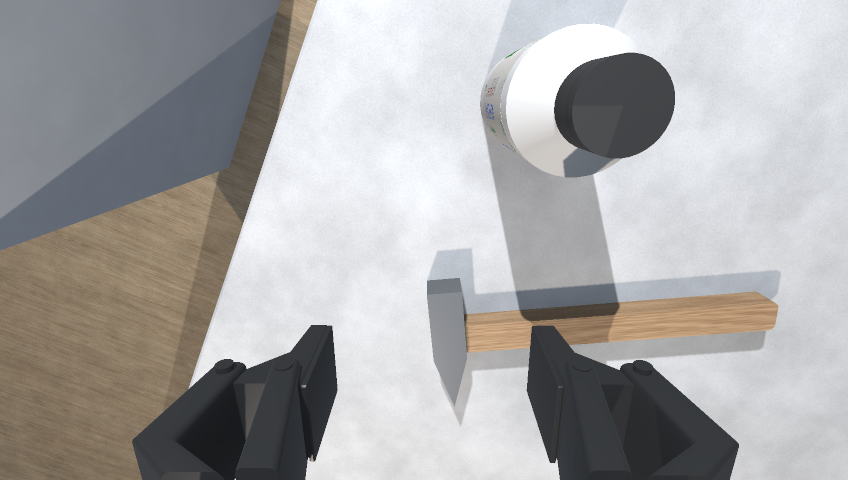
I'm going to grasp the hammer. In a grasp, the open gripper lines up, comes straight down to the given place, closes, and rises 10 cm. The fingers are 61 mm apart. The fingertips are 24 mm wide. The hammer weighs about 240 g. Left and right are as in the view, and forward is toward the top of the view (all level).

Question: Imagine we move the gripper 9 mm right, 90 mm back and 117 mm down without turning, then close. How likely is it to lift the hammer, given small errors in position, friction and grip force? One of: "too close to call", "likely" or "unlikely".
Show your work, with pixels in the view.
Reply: Open fingertips: (397, 373) and (493, 373)
Their height above the table: 15 mm
Way in: clear.
The fingers overlap it by 6 mm from their tips.
Width at the pads: 18 mm
Once gripped, the pads press on it about 15° from head-on.
Weight: about 240 g
Center of mass: (469, 331), 29 mm horizontally from the middle of where it's gripped
The pads can hold that.
Answer: likely

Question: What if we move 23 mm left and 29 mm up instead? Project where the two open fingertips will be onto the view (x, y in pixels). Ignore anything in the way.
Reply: (220, 422) and (460, 423)

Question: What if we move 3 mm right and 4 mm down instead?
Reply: (346, 351) and (535, 351)

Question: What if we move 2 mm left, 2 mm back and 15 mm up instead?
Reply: (317, 394) and (531, 395)
